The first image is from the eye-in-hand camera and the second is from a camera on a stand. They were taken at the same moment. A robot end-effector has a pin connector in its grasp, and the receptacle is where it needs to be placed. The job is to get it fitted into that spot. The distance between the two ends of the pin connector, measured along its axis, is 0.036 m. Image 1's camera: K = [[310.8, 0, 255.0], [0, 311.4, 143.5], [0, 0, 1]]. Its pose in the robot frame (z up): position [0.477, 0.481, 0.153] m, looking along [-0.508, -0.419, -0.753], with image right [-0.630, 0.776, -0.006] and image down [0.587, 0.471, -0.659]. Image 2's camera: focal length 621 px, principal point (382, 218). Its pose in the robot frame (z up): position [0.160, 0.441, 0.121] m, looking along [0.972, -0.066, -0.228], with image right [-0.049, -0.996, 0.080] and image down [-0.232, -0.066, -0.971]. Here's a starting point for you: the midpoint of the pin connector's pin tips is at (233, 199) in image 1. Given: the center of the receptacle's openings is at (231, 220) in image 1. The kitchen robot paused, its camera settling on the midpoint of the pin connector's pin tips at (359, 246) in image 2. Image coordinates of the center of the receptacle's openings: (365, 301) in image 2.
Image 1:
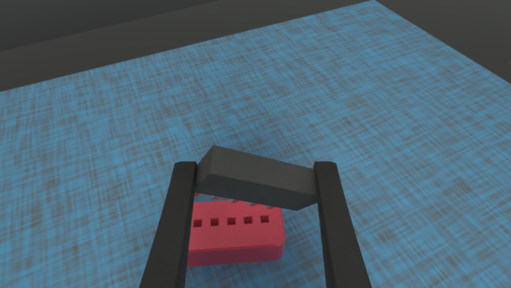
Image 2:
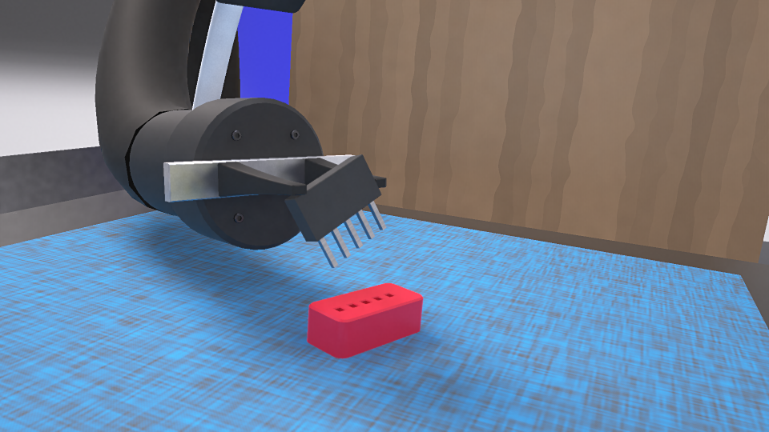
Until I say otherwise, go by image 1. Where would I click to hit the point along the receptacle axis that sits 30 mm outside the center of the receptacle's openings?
(226, 185)

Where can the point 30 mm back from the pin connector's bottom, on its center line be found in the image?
(265, 178)

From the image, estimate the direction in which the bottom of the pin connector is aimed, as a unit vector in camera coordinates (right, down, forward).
[-0.42, 0.38, 0.83]

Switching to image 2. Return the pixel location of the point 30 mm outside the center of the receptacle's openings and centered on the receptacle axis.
(370, 239)

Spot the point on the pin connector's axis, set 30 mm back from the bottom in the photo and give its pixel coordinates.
(330, 189)

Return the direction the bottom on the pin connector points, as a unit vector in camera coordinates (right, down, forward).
[0.42, 0.86, 0.29]

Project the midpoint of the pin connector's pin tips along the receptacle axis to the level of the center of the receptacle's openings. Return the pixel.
(355, 299)

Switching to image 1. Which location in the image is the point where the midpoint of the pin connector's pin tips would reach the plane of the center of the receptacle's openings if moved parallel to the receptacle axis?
(236, 228)

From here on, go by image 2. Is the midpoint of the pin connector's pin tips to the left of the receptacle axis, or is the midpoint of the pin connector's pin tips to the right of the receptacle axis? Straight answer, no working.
Left

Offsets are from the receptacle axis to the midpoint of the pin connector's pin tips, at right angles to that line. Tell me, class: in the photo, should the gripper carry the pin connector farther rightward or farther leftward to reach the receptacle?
It should carry it farther rightward.

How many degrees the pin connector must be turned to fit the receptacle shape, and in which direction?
4° counterclockwise

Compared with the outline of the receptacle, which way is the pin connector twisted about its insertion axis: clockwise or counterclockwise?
It's twisted clockwise.

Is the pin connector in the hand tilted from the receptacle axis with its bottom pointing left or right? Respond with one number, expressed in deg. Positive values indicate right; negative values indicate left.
29

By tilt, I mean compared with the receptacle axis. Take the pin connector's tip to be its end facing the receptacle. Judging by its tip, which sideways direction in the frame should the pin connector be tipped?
Left

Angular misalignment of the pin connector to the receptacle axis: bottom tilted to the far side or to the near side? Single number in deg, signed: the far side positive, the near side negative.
6

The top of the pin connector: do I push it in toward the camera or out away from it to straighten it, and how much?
Out away from the camera, 6 degrees

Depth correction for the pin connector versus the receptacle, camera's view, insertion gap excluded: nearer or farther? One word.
nearer

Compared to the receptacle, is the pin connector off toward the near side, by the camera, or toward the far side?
Toward the far side, 1.3 mm.

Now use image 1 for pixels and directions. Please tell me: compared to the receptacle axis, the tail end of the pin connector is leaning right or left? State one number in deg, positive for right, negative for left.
22

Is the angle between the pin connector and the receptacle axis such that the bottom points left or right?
Left
